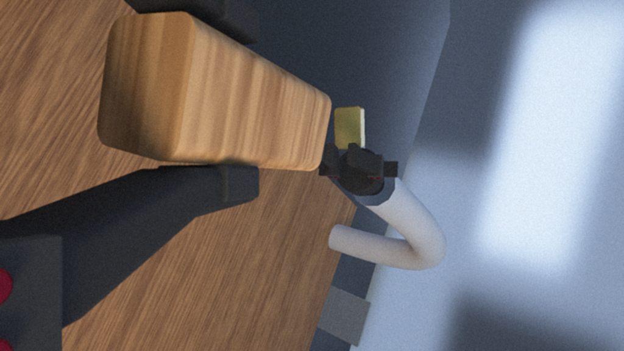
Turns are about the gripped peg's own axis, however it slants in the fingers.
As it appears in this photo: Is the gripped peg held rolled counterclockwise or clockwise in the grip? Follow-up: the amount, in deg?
12° clockwise
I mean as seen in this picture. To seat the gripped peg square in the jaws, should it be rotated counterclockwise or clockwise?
Counterclockwise
